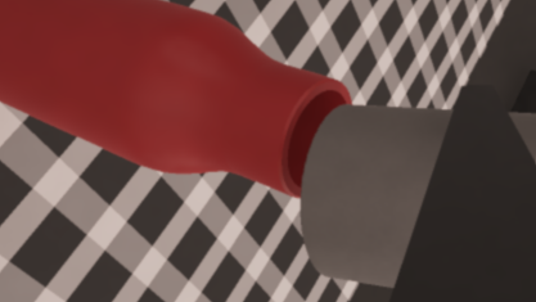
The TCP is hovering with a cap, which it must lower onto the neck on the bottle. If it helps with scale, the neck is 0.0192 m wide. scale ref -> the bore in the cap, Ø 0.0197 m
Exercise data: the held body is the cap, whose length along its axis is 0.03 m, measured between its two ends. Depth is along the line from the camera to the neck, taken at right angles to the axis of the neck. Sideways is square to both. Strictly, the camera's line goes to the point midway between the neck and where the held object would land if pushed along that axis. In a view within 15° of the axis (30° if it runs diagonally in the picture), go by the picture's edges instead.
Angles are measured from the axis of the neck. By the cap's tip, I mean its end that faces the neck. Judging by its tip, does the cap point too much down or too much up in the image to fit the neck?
down

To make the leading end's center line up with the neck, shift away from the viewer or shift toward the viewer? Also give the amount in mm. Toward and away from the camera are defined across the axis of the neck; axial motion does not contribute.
Away, 2.8 mm

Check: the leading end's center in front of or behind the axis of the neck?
In front

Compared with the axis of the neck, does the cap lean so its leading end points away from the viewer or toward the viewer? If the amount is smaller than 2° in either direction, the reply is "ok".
Toward

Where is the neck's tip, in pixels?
(320, 139)

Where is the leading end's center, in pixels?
(341, 188)

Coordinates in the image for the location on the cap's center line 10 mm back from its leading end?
(405, 195)

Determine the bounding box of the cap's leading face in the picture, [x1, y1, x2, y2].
[299, 104, 375, 277]

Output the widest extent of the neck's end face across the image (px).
125 px

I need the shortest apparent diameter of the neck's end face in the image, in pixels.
65 px

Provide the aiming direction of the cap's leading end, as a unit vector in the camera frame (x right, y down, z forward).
[-0.91, 0.01, 0.41]

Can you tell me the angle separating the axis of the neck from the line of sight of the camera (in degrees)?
58.0°

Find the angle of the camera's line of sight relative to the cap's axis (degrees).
64.0°

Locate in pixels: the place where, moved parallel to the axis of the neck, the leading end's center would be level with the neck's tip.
(297, 171)

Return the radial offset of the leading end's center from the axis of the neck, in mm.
6.4 mm
